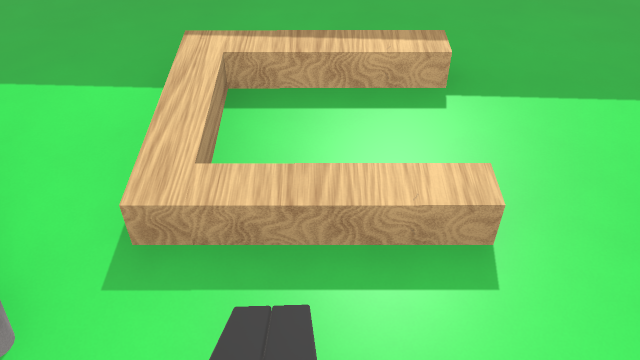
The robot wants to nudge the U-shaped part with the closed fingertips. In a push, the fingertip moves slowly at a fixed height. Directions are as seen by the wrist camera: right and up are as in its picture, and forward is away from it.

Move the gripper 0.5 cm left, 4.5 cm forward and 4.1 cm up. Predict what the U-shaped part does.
It slides along with almost no turn.

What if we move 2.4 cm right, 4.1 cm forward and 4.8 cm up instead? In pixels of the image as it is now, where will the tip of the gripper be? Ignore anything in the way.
(353, 156)

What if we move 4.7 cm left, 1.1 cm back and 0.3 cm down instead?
(74, 359)

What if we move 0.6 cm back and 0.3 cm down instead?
(270, 352)
